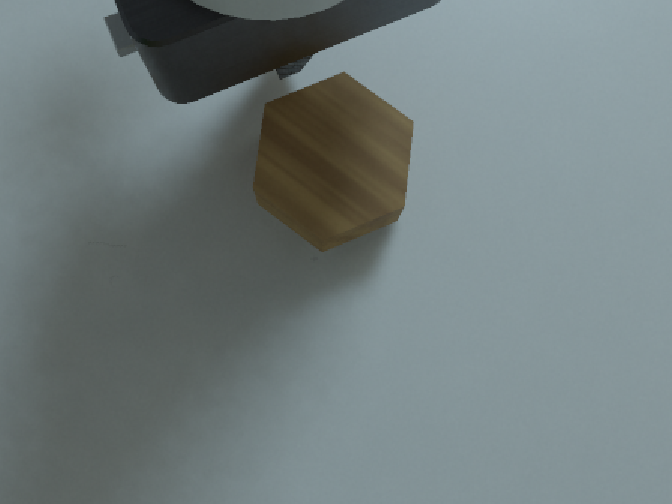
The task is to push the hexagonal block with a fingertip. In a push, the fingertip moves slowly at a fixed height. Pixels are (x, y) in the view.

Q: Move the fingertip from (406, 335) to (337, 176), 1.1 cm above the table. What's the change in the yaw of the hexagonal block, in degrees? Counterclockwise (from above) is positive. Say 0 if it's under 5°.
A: 0
